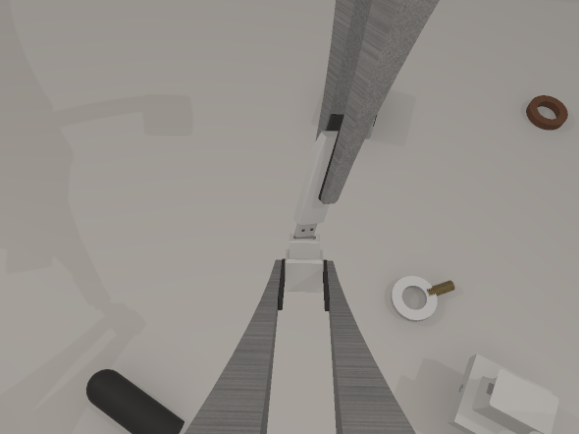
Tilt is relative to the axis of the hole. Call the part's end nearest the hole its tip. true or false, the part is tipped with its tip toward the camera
false
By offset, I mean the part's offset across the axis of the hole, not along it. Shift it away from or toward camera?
Away
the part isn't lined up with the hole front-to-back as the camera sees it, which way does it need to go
back, away from the camera
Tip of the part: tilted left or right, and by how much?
Left by 13°
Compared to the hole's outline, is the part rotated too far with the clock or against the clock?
against
